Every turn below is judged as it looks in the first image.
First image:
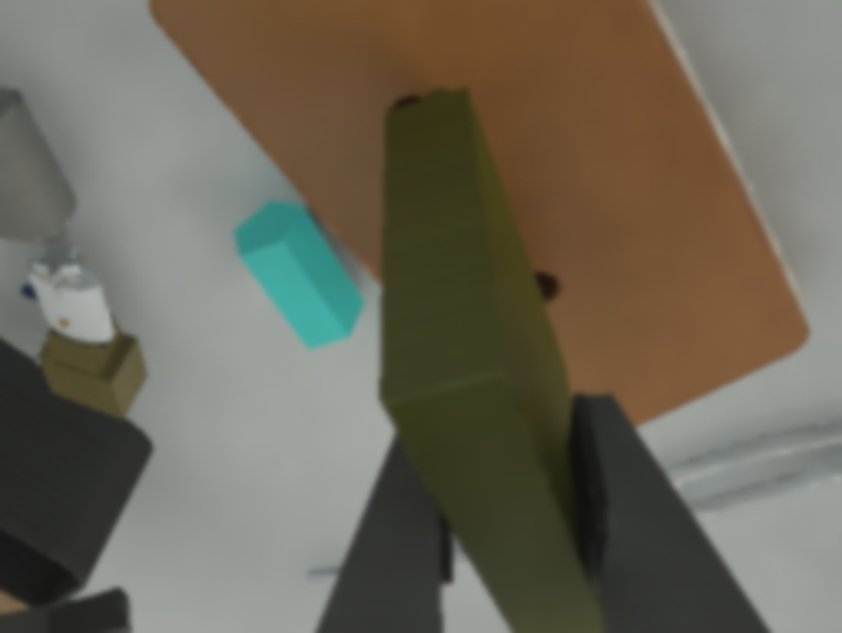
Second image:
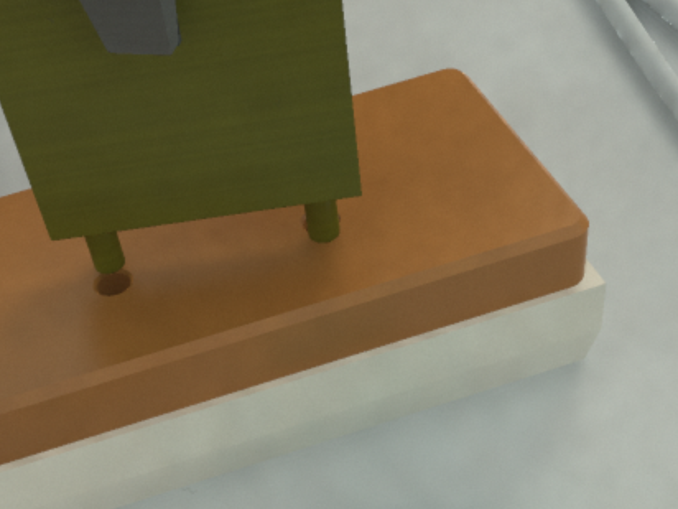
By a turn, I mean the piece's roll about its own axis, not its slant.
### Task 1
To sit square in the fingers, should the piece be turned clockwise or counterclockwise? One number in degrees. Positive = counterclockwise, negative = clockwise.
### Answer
-18

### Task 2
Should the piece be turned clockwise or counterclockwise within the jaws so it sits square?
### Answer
Clockwise

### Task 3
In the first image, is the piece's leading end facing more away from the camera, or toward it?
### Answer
Away
